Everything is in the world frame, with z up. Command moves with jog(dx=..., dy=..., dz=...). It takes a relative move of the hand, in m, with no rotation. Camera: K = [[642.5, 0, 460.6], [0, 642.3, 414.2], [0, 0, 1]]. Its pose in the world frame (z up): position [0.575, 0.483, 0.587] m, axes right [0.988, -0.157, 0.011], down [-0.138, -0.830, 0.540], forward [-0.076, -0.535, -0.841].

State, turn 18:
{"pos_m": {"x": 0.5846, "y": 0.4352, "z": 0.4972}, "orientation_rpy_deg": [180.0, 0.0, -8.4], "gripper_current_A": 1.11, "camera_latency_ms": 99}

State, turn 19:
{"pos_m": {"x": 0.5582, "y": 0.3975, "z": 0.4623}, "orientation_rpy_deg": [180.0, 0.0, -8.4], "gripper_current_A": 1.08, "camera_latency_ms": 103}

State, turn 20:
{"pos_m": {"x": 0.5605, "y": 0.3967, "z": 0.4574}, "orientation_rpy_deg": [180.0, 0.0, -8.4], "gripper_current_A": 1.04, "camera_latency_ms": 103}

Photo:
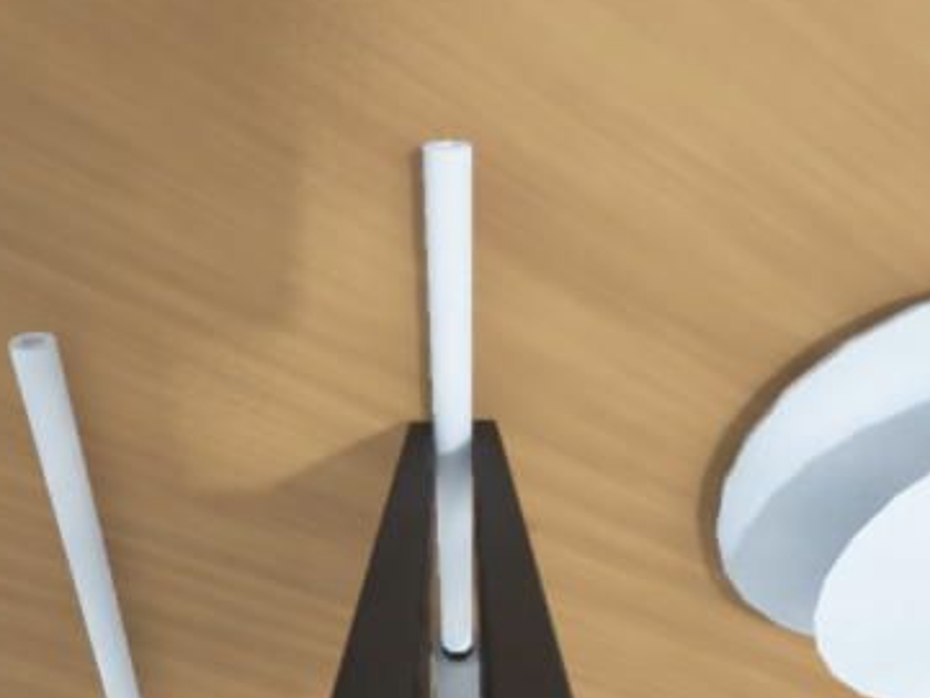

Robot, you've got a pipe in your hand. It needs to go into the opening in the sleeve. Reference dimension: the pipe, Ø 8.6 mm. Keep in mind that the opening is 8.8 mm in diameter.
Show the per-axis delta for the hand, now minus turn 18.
{"x": -0.0241, "y": -0.0385, "z": -0.0398}
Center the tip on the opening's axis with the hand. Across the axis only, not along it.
jog(dx=0.0000, dy=0.0000, dz=0.0001)
